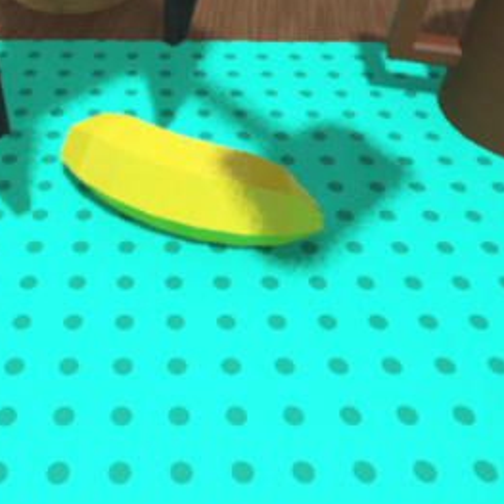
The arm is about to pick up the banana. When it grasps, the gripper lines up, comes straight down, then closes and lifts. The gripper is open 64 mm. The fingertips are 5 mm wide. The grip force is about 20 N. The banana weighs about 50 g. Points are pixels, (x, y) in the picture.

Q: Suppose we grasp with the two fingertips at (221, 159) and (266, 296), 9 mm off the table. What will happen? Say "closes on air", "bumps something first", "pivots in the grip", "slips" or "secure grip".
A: secure grip
